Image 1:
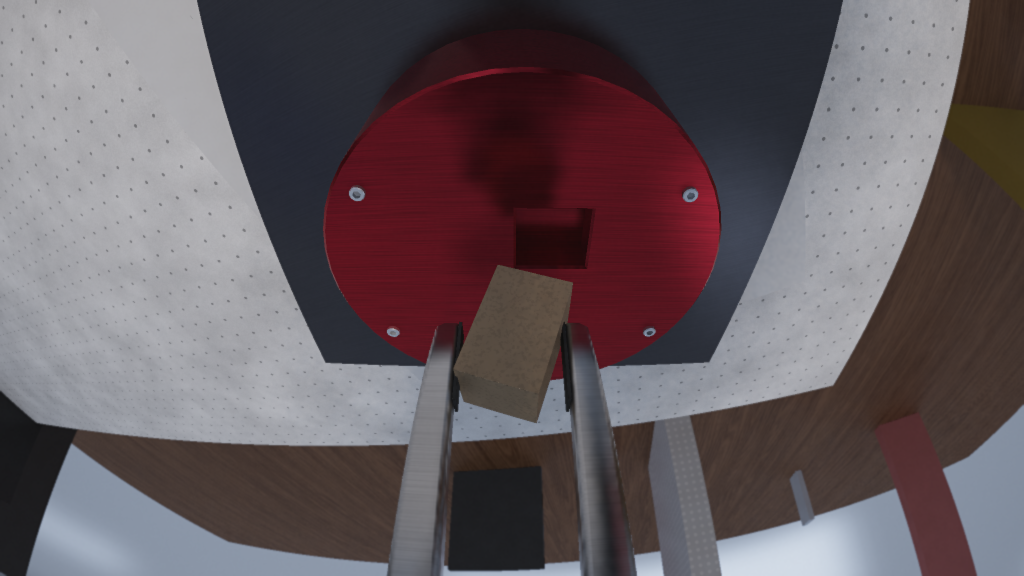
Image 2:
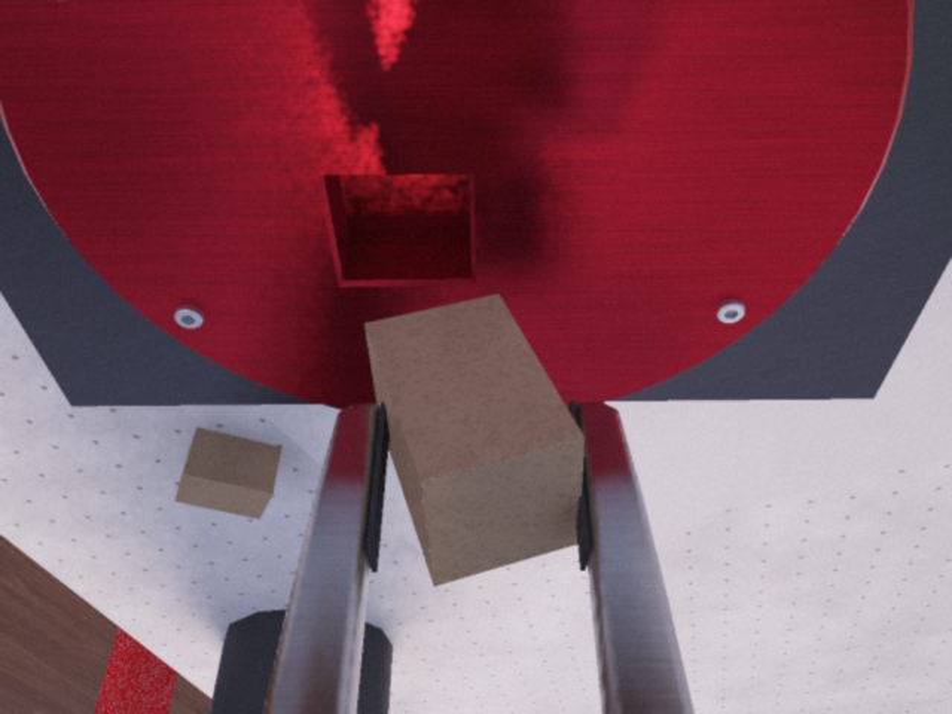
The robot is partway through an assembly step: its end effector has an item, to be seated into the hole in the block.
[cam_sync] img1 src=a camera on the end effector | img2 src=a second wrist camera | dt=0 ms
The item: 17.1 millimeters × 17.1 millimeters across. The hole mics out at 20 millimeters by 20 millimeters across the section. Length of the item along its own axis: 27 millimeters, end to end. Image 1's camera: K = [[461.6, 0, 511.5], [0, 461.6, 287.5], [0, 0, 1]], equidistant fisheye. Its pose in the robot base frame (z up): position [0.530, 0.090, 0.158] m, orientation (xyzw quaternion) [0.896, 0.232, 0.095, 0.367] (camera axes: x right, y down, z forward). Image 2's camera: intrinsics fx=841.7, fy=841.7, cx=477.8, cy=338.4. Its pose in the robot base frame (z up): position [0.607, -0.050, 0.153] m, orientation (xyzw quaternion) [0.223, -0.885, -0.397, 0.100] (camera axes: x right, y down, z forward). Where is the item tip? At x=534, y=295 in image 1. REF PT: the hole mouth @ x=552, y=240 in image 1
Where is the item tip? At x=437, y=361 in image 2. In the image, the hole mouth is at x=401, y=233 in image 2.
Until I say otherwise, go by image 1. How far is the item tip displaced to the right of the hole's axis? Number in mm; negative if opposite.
-5.7
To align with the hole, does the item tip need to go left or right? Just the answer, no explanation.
Right
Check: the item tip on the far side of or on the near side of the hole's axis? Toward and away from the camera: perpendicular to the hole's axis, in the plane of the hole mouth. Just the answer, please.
Near side
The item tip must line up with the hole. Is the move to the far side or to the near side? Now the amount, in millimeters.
Far side, 2.4 mm
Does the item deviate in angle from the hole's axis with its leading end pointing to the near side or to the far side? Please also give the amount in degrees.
Near side, 8°
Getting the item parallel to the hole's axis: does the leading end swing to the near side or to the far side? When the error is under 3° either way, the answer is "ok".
Far side
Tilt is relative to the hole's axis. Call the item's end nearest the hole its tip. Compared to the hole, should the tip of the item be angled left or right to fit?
Left.
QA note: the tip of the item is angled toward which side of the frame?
Right
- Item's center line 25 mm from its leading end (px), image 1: x=500, y=390
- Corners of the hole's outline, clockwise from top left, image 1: x=516, y=209, x=592, y=210, x=585, y=267, x=515, y=267
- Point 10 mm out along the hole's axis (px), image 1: x=555, y=264
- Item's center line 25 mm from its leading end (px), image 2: x=500, y=502
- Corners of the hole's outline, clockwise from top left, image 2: x=322, y=179, x=468, y=177, x=471, y=282, x=342, y=283
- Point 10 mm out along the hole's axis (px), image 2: x=397, y=281
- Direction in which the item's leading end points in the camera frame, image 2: [-0.31, -0.58, 0.75]
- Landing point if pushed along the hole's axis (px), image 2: x=442, y=242
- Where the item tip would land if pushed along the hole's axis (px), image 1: x=531, y=234
